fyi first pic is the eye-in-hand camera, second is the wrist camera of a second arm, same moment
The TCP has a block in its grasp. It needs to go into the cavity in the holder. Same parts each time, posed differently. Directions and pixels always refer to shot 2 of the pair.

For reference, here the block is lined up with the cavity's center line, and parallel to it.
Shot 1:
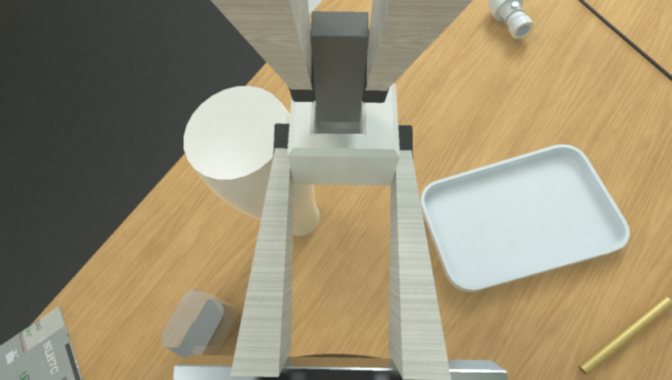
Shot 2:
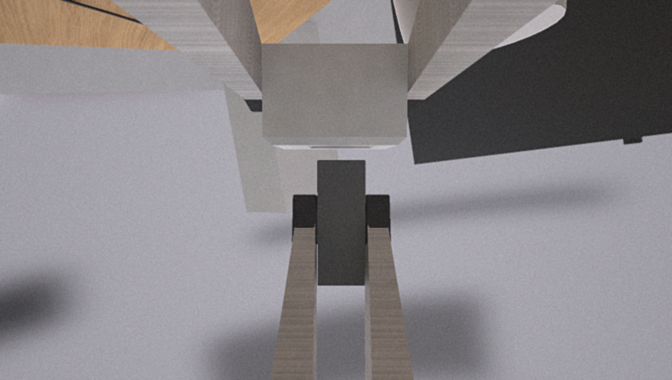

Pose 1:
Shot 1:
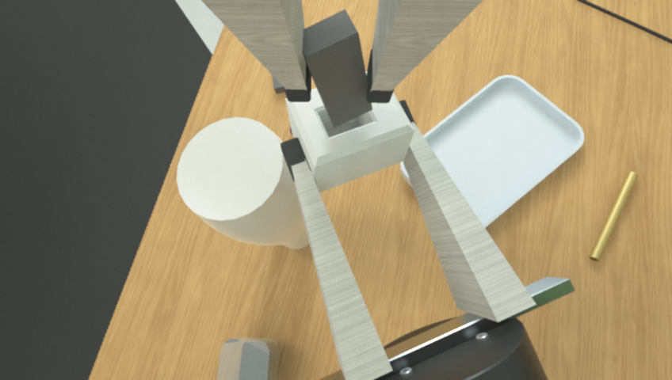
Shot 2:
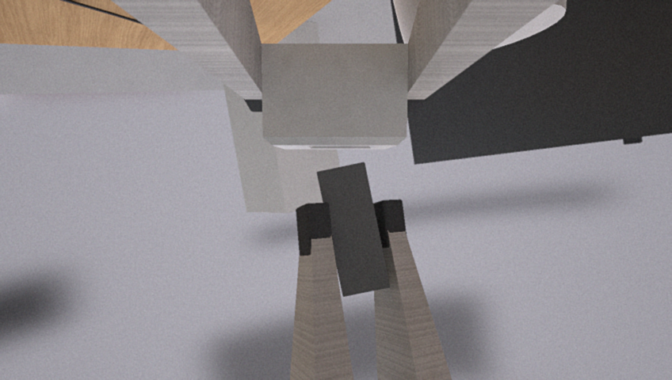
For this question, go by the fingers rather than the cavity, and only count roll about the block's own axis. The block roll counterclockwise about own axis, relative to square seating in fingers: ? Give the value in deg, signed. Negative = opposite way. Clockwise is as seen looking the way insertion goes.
24

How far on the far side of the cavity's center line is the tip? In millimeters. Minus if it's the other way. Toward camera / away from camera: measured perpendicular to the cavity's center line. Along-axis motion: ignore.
-2.0
